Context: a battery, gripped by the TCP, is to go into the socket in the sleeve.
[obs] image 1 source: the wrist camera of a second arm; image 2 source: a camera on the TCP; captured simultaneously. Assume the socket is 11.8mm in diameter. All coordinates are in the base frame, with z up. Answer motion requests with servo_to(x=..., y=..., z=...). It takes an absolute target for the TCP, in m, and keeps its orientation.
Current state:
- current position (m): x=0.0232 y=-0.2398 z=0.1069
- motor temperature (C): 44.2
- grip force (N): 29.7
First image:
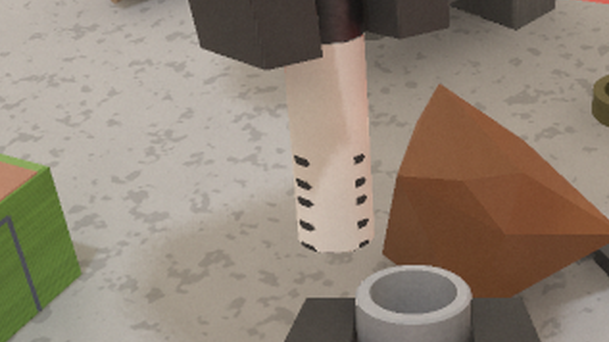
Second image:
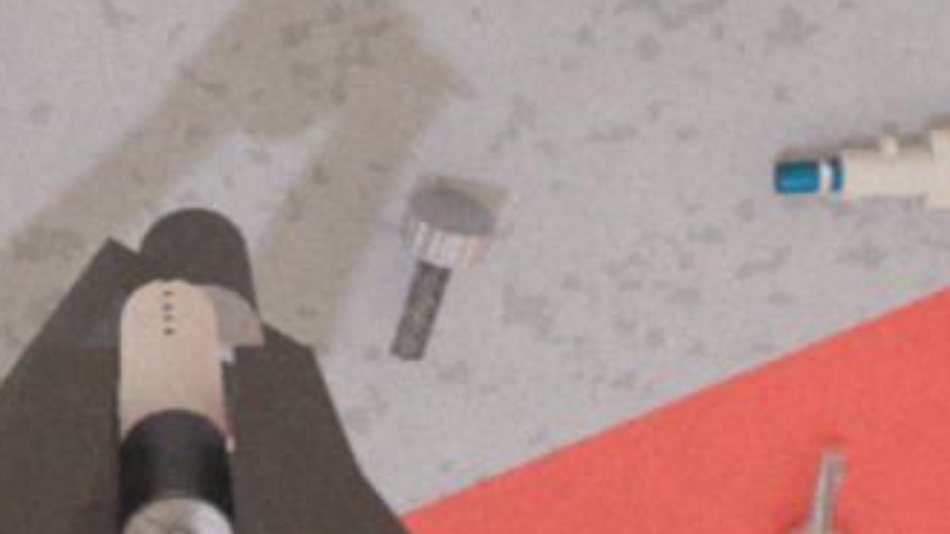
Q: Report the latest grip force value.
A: 29.7 N
